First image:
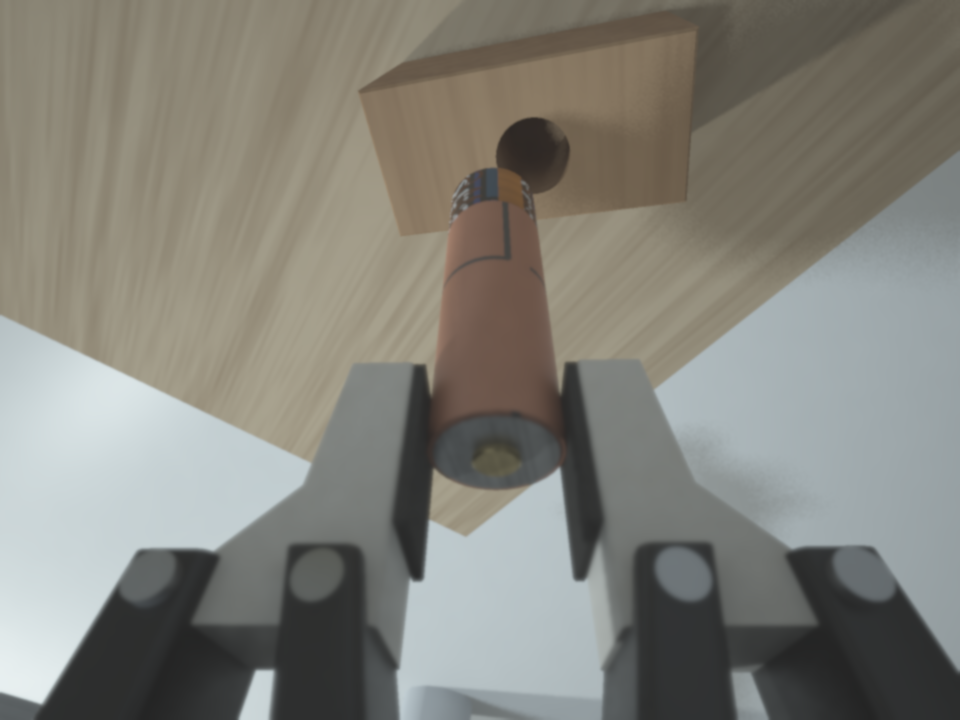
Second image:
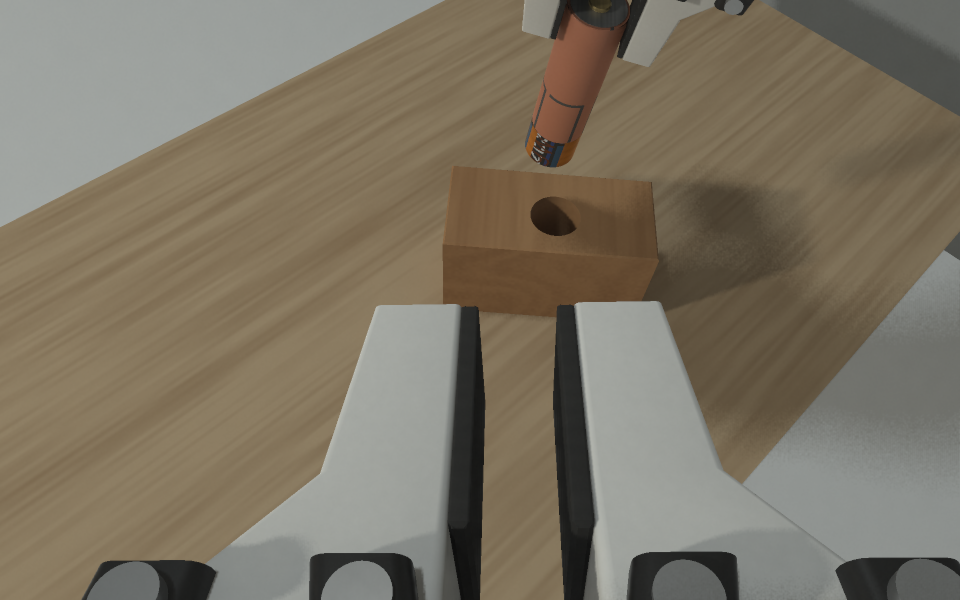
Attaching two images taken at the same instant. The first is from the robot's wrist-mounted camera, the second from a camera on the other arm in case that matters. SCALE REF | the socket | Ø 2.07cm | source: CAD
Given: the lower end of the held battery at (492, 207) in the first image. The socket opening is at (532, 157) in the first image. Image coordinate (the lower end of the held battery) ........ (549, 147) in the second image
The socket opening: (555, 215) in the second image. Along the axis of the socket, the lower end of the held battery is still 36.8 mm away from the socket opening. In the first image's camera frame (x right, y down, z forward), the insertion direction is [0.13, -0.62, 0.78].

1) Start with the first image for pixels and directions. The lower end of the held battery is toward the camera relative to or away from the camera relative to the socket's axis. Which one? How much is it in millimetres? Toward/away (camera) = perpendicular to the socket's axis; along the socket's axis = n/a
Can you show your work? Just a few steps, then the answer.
The first image: tip at (492, 207), socket at (532, 157)
The second image: tip at (549, 147), socket at (555, 215)
Let g be the gap along the axis, d the offset away from the first image's camera, and s the offset to the right in the first image
s ≈ -7.1 mm
In the first image it looks 11.1 mm out along the axis: 0.28 g + 0.96 d + 0.08 s = 11.1
In the second image it looks 23.9 mm out along the axis: 0.65 g - 0.75 d - 0.15 s = 23.9
Solving: g = 36.8 mm, d = 1.4 mm
Answer: away, 1.4 mm
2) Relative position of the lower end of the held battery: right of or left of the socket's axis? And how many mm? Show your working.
Tip at (492, 207), socket at (532, 157)
Gap along the axis ≈ 36.8 mm
Pushed straight in, it lands at (506, 156)
Its miss has a component of 25.5 px left
Scale that way ≈ 3.61 px/mm
Offset = 25.5 / 3.61 = 7.1 mm
Answer: left, 7.1 mm
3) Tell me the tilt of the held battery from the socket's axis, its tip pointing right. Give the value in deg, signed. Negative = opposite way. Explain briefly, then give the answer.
Tip at (492, 207)
50 mm back along its center line: (495, 371)
If it were straight, that would be at (455, 340)
The difference has a component of 45.5 px right
At about 6.8 px/mm, that's 45.5 / 6.8 = 6.7 mm
Its rear end leans asin(6.7 / 50) = 8° that way, so its tip points left
Answer: -8
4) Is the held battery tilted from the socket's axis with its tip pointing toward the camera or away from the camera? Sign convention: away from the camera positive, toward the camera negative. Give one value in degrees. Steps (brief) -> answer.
If it were straight, the held battery would be seen about 22° from end-on
It's seen about 28° from end-on
Its rear end leans 28 - 22 = 6° away from the camera, so its tip points toward the camera
Answer: -6
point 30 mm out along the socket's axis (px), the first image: (526, 197)
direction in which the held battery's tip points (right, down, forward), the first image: [0.01, -0.71, 0.70]
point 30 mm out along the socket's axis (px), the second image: (566, 164)
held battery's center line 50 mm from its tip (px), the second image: (585, 45)
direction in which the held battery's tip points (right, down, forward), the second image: [-0.14, 0.40, 0.90]
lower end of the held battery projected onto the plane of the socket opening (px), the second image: (538, 212)
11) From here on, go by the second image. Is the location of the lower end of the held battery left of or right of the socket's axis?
left
